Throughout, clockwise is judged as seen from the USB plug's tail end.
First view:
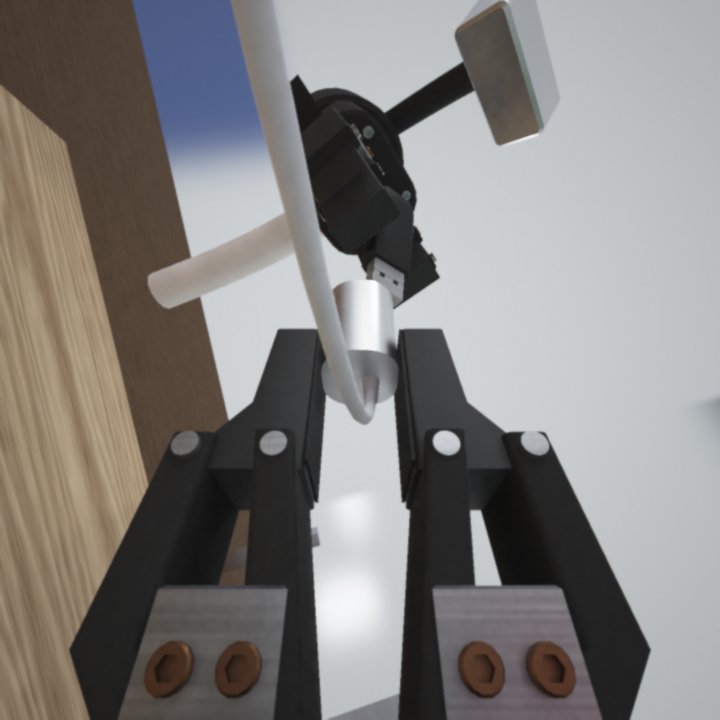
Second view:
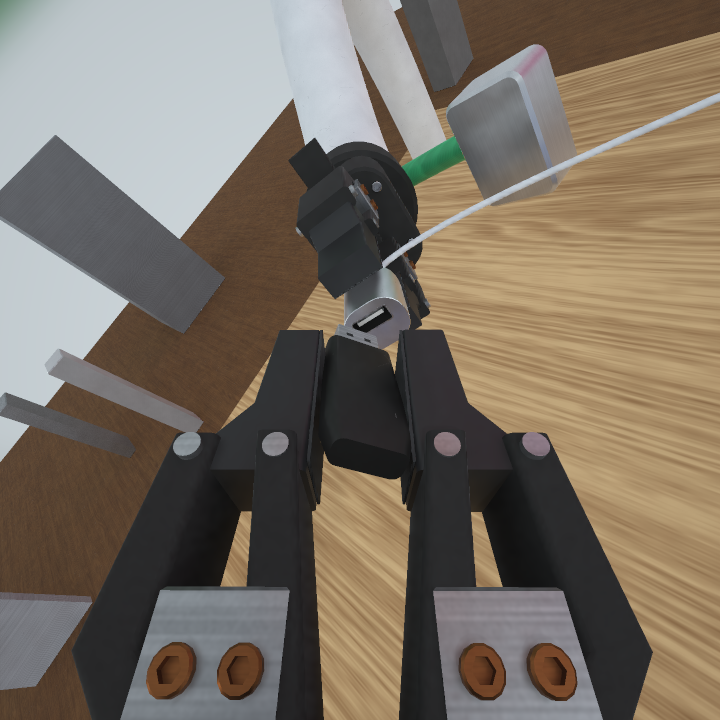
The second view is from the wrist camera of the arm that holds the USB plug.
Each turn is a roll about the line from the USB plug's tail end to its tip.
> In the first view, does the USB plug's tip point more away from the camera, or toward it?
Toward
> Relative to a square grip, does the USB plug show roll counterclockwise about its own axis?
No
